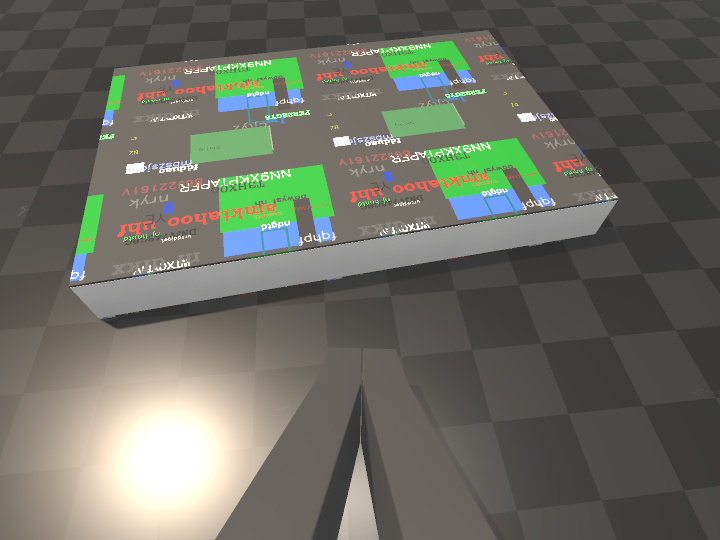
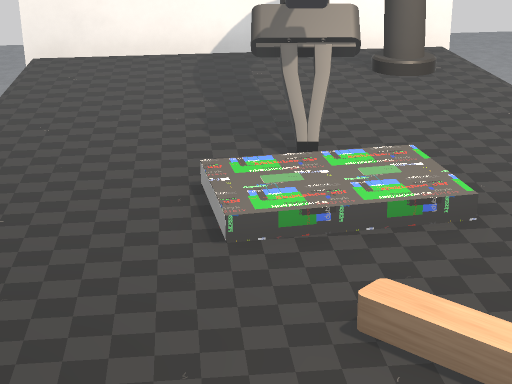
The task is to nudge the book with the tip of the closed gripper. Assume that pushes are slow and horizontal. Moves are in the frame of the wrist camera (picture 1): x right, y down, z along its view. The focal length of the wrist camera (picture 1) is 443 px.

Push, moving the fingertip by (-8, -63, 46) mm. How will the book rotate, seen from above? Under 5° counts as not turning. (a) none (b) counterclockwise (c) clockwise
a

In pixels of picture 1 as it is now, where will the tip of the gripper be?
(341, 193)

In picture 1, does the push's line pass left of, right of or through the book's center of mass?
Through it

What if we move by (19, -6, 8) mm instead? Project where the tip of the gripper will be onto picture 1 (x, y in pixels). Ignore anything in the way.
(420, 351)
